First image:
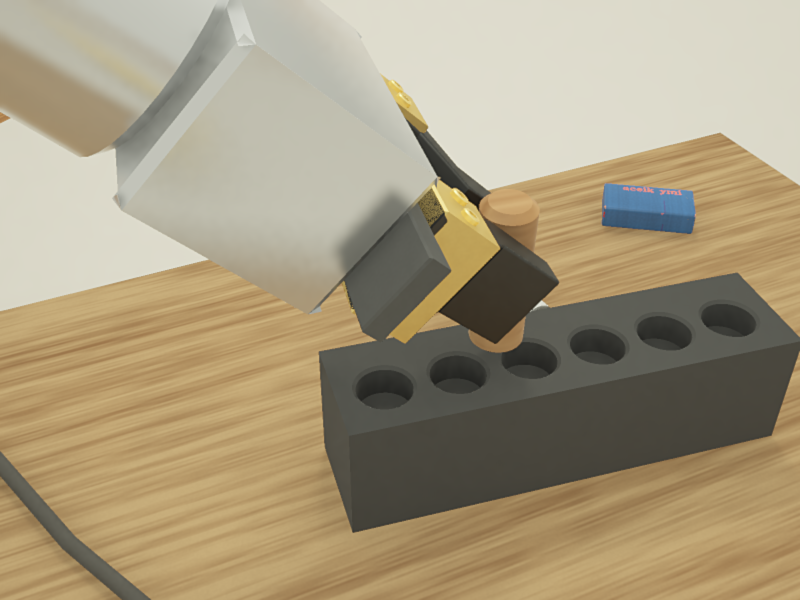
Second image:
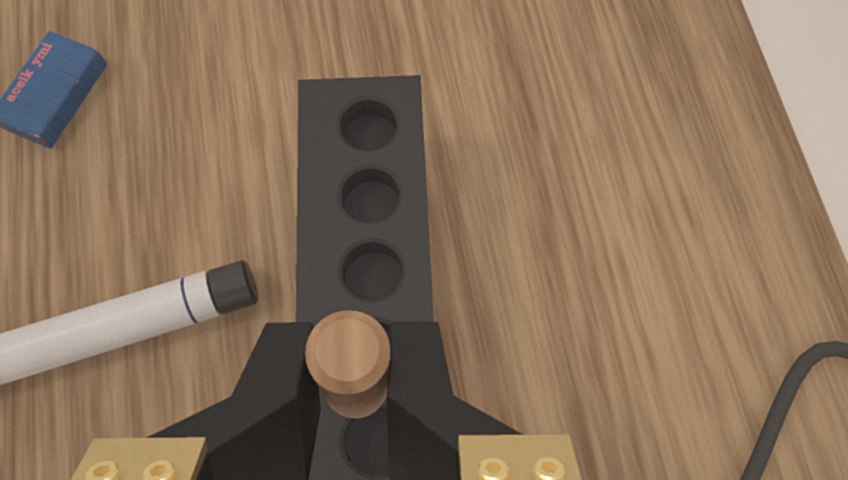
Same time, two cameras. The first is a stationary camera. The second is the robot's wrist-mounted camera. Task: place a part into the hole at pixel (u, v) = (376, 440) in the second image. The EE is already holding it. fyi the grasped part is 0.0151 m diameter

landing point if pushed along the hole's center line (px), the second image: (358, 389)
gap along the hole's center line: 5.8 mm
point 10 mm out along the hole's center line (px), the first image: (459, 344)
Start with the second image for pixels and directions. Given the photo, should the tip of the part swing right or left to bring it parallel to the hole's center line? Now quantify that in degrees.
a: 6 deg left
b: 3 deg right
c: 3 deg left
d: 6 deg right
b
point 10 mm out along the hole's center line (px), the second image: (373, 437)
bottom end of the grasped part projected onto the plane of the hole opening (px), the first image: (493, 354)
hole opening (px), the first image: (458, 371)
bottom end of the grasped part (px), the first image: (495, 339)
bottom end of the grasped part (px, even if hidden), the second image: (356, 386)
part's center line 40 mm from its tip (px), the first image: (507, 223)
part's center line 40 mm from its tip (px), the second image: (349, 356)
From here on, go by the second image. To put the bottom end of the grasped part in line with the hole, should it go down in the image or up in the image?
down
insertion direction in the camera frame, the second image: [-0.01, 0.33, 0.94]
